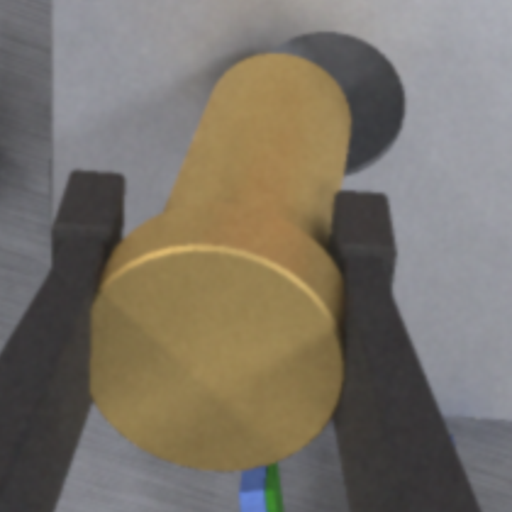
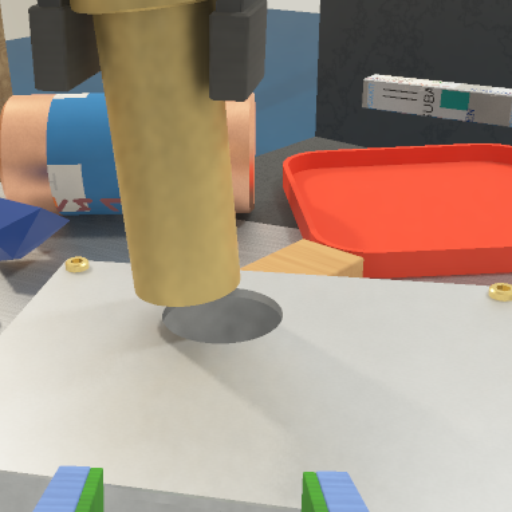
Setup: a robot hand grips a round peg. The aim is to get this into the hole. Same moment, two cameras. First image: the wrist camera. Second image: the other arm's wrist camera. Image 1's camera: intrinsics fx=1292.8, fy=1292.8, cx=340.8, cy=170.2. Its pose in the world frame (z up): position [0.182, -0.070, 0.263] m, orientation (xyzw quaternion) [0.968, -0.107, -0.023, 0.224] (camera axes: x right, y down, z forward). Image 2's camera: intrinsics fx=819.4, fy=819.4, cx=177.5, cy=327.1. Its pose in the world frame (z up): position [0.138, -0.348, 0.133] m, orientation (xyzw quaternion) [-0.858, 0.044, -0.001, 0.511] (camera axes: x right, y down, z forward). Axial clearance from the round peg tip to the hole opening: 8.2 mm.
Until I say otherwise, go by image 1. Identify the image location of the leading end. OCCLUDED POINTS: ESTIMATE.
(278, 121)

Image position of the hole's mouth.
(326, 107)

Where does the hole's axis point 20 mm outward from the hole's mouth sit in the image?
(325, 151)

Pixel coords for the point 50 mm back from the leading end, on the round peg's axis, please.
(241, 254)

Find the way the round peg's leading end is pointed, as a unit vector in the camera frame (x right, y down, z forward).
[0.07, -0.44, 0.90]

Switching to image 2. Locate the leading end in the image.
(187, 282)

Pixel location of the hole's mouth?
(222, 313)

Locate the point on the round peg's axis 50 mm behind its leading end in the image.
(163, 79)

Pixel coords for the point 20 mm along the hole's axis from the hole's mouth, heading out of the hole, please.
(220, 240)

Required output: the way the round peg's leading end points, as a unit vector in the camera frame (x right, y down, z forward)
[0.11, 0.88, 0.46]

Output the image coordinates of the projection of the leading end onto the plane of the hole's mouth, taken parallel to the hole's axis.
(188, 311)

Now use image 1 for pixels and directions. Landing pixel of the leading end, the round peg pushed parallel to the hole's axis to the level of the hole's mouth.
(280, 103)

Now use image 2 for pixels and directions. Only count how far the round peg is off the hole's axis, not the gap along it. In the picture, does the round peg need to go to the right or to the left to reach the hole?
It needs to go to the right.

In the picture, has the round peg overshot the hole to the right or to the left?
It has overshot to the left.

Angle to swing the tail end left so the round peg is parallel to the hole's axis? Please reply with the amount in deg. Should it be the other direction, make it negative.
-4

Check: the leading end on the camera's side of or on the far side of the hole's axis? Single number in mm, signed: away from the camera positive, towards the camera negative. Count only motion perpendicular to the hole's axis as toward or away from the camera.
1.8

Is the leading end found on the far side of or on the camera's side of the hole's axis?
far side

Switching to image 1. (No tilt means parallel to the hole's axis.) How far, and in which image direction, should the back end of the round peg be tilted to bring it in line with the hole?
4° to the right
